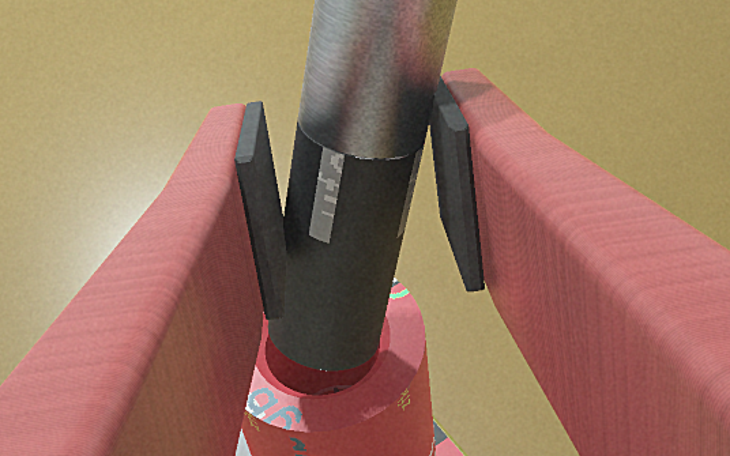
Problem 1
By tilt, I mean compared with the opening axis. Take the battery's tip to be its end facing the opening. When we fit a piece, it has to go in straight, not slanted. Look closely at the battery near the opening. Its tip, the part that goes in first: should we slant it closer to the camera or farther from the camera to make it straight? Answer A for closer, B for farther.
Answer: B

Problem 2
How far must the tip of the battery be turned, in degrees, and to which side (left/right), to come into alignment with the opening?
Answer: 18 degrees, right

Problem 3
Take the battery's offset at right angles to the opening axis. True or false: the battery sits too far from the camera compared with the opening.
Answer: False

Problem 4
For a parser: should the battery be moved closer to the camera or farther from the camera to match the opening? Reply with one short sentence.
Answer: It should be moved farther from the camera.

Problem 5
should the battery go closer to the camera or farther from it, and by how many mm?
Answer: farther from the camera, 2.9 mm
